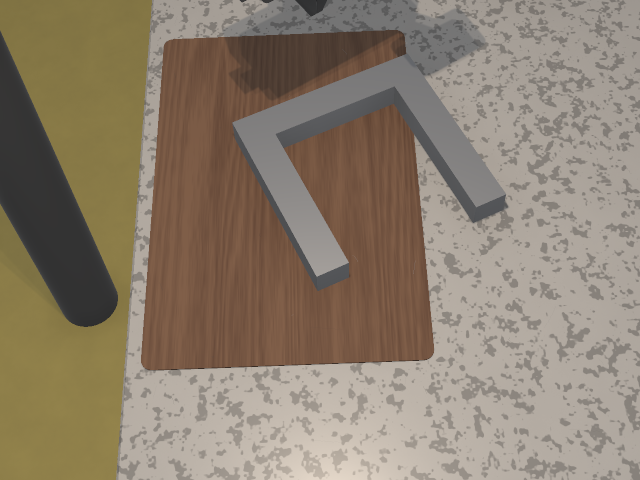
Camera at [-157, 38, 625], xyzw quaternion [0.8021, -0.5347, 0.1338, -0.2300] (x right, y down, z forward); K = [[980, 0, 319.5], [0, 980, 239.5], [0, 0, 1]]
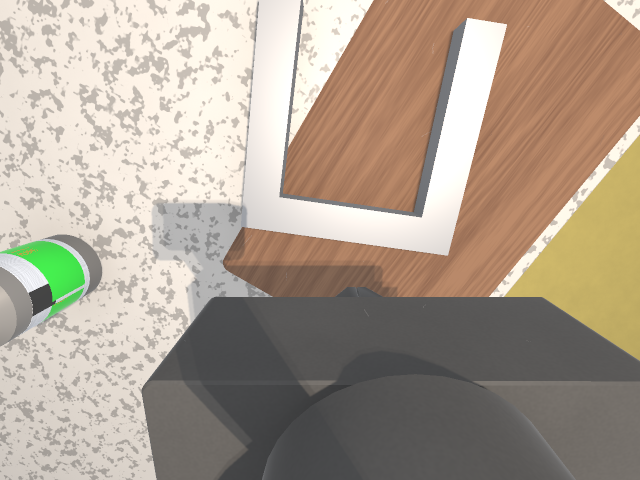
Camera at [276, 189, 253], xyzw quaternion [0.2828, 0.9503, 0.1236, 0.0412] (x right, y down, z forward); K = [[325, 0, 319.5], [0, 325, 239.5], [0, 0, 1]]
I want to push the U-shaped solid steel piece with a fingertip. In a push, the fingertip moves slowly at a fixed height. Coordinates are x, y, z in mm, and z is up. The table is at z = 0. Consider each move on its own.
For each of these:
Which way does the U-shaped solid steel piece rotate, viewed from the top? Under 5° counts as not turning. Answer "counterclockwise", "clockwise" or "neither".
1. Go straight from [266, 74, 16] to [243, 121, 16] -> clockwise
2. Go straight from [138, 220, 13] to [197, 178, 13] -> counterclockwise
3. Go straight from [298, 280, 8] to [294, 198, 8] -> clockwise
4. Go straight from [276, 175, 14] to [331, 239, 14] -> counterclockwise
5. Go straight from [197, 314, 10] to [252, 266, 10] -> clockwise
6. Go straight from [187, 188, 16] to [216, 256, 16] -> clockwise
